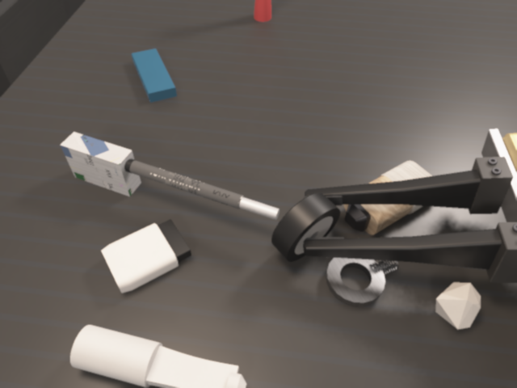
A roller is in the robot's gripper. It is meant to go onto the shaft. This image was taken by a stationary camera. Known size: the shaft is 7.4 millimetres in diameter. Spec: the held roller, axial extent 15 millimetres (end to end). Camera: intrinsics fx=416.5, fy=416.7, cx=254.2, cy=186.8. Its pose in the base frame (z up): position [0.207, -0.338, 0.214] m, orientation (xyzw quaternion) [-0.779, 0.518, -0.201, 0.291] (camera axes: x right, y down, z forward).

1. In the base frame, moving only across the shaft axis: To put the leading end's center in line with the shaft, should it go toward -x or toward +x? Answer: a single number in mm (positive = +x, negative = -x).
-3.2
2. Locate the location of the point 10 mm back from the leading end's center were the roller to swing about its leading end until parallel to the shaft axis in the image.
(312, 224)
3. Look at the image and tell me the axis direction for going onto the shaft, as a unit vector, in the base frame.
[0.00, 1.00, 0.00]
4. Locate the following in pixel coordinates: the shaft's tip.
(277, 214)
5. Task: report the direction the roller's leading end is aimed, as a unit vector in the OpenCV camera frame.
[-0.63, -0.64, 0.45]
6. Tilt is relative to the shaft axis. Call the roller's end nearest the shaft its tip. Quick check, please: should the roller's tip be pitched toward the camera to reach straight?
Yes
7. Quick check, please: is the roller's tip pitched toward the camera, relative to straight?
No
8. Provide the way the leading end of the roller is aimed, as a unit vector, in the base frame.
[0.47, 0.88, 0.08]
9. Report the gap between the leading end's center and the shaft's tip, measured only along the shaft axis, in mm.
12.7
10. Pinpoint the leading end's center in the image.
(297, 219)
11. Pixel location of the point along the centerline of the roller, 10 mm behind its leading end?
(308, 229)
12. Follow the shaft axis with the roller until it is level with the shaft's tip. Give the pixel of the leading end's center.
(279, 213)
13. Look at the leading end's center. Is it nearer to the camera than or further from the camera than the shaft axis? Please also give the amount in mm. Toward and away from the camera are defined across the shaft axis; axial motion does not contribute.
Hard to tell from this view: probably between 9.0 mm nearer and 7.0 mm further. I'd look again from closer, or from another side.
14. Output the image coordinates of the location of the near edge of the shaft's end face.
(276, 214)
